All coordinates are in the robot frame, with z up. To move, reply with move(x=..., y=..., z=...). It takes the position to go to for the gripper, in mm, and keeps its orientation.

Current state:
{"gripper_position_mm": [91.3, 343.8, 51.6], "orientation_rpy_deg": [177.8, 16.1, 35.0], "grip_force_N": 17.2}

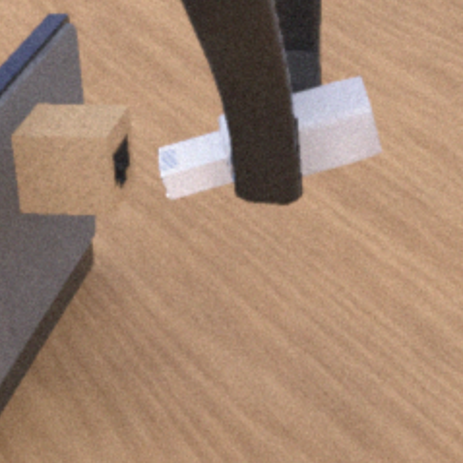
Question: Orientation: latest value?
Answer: [177.8, 16.1, 35.0]
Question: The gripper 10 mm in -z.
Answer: move(x=91.3, y=343.8, z=41.6)
